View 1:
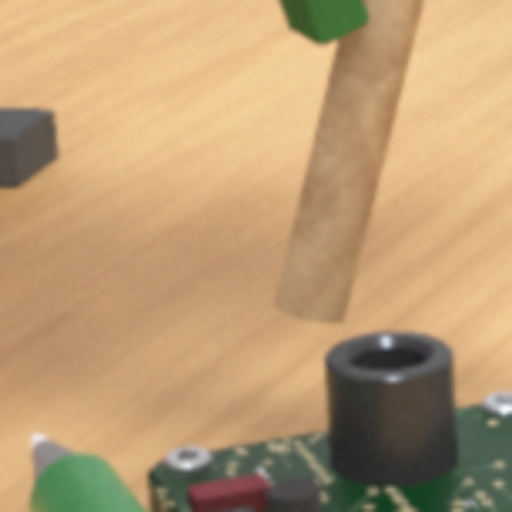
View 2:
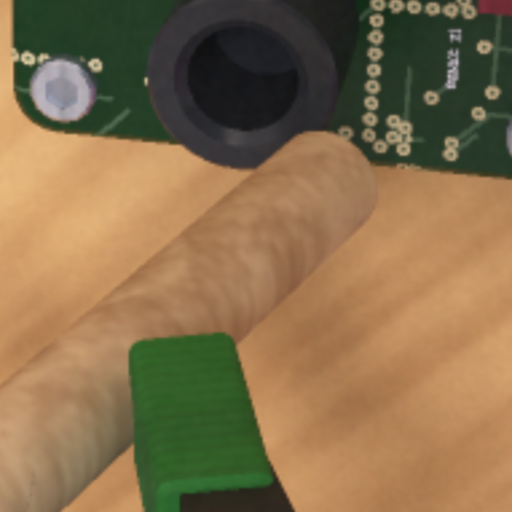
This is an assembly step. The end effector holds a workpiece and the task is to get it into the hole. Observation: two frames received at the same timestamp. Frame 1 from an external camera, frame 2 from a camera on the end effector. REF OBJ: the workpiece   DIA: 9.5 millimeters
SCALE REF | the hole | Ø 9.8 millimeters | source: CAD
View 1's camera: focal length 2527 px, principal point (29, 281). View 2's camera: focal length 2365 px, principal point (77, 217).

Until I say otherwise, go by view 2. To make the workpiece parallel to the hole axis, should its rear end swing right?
yes
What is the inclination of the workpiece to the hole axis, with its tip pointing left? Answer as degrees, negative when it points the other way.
-17
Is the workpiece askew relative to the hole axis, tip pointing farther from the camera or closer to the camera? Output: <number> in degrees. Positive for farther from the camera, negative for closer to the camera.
-7
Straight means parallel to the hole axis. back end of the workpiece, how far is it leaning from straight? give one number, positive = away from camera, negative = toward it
+7°
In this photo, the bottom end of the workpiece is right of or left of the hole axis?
right
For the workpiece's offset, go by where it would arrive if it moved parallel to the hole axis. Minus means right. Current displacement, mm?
-10 mm
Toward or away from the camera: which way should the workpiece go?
Toward the camera
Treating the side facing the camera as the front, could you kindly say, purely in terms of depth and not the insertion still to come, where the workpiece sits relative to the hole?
Behind it
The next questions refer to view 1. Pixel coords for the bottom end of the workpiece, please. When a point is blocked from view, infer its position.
(309, 312)
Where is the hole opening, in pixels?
(388, 353)
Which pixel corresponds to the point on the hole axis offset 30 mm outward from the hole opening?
(377, 131)
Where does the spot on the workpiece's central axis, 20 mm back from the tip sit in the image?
(345, 165)
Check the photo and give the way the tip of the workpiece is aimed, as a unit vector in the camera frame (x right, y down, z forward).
[-0.21, 0.95, 0.24]
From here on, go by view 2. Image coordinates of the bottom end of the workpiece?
(326, 182)
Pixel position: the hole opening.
(240, 83)
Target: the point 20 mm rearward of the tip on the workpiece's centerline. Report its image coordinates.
(215, 281)
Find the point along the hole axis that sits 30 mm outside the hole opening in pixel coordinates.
(174, 236)
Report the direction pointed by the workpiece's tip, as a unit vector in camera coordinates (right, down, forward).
[0.52, -0.40, 0.75]
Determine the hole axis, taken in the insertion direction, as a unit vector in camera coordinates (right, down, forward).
[0.23, -0.43, 0.87]
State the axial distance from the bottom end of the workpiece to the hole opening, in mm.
5
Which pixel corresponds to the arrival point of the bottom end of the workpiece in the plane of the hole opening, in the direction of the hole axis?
(334, 157)
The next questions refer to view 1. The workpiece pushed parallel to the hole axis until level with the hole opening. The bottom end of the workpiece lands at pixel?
(311, 348)
